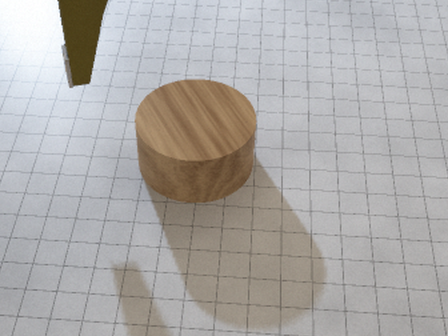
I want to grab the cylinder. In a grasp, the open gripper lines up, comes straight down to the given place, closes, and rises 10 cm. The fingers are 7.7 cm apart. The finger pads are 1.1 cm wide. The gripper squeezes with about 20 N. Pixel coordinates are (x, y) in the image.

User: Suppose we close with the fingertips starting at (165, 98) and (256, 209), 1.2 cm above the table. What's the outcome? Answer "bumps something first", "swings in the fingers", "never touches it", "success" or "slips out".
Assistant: success
